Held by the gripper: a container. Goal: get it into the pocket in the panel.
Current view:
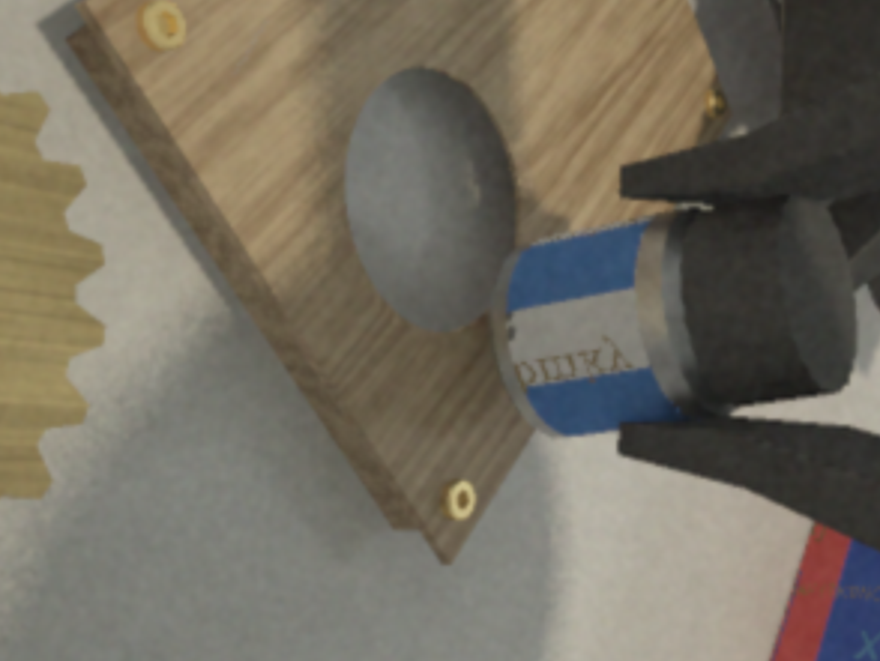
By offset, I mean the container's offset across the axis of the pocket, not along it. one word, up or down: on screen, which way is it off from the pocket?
down

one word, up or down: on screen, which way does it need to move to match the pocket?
up

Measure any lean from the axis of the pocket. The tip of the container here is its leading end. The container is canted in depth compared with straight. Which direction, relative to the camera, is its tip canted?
Toward the camera

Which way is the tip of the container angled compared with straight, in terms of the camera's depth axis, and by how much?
Toward the camera, 4°

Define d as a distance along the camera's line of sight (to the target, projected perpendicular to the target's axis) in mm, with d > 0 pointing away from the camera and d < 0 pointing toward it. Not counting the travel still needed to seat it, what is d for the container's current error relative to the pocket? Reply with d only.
9.1

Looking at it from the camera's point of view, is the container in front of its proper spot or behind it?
behind

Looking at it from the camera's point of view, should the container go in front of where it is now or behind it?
front

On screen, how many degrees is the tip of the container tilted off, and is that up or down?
6°, down

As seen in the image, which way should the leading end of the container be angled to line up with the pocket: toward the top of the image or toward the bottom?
top

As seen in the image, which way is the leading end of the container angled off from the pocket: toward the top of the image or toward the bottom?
bottom
